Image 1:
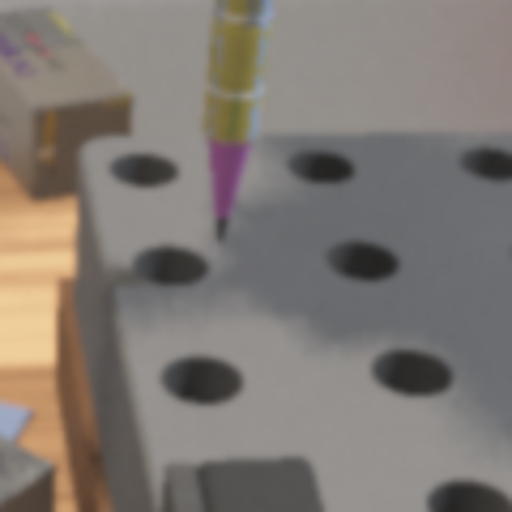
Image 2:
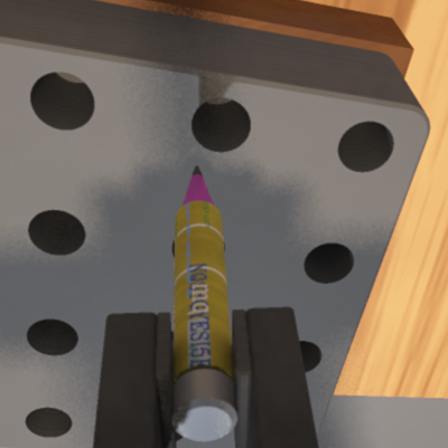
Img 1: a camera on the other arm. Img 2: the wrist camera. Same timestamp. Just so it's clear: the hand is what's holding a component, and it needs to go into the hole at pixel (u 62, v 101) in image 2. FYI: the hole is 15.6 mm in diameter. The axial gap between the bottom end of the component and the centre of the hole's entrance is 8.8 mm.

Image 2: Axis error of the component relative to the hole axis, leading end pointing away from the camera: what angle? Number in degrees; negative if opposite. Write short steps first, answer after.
If it were straight, the component would be seen about 29° from end-on
It's seen about 30° from end-on
Its tail end leans 30 - 29 = 1° away from the camera, so its leading end points toward the camera
Final answer: -1

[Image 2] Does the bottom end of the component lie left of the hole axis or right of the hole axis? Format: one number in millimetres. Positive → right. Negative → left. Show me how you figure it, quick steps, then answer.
Leading end at (196, 167), hole at (62, 101)
Gap along the axis ≈ 8.8 mm
Pushed straight in, it lands at (196, 151)
Its miss has a component of 138.2 px right
Scale that way ≈ 3.99 px/mm
Offset = 138.2 / 3.99 = 34.6 mm
Final answer: 34.6

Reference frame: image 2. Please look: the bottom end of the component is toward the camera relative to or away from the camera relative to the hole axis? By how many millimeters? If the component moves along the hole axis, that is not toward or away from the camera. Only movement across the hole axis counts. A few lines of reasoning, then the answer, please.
Image 2: leading end at (196, 167), hole at (62, 101)
Image 1: leading end at (219, 241), hole at (202, 380)
Let g be the gap along the axis, d the offset away from image 2's camera, and s the offset to the right in image 2
s ≈ 34.7 mm
In image 2 it looks 4.6 mm out along the axis: 0.43 g + 0.88 d - 0.19 s = 4.6
In image 1 it looks 27.7 mm out along the axis: 0.82 g + 0.12 d + 0.56 s = 27.7
Solving: g = 8.9 mm, d = 8.4 mm
Final answer: Away, 8.4 mm
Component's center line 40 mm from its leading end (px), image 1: (238, 55)
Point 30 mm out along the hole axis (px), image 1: (214, 239)
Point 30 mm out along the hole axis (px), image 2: (45, 160)
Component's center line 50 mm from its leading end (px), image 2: (200, 290)
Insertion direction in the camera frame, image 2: [-0.11, -0.61, 0.79]
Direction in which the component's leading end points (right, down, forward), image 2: [-0.11, -0.61, 0.78]
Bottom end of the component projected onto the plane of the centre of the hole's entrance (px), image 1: (215, 278)

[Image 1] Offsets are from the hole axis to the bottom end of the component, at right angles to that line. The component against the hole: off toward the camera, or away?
away
